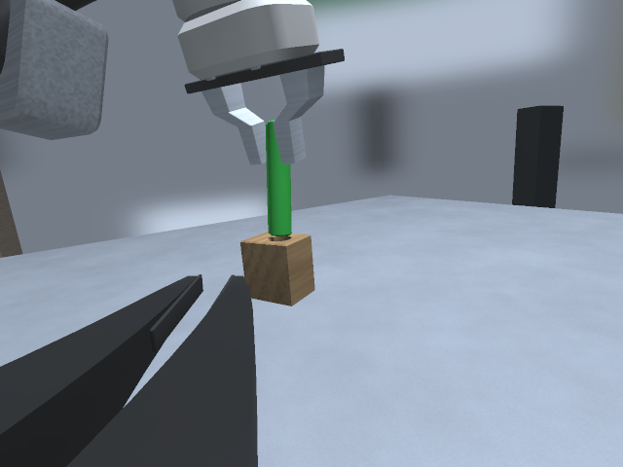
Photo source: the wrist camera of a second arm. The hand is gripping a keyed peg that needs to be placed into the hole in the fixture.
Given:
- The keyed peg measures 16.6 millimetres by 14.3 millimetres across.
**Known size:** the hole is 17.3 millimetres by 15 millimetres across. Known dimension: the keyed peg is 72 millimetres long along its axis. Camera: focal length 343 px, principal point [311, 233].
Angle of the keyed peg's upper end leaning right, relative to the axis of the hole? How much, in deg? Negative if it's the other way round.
4
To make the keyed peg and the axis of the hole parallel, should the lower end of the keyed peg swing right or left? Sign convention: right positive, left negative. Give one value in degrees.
4
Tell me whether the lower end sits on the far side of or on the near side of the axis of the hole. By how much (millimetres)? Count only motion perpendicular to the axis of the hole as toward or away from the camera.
Unclear from this view: somewhere between 6.0 mm to the near side and 7.0 mm to the far side. I'd look again from closer, or from another side.
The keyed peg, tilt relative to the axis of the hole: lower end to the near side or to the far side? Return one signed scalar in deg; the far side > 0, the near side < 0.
-5
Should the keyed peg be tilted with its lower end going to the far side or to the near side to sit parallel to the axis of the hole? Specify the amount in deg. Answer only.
Far side, 5°
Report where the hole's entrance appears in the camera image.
[280, 238]
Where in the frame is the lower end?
[280, 235]
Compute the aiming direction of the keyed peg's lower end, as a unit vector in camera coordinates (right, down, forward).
[0.01, 0.99, 0.12]
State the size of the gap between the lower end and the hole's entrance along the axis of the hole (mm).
2.1 mm
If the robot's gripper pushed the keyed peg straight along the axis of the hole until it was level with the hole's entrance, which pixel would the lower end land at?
[281, 238]
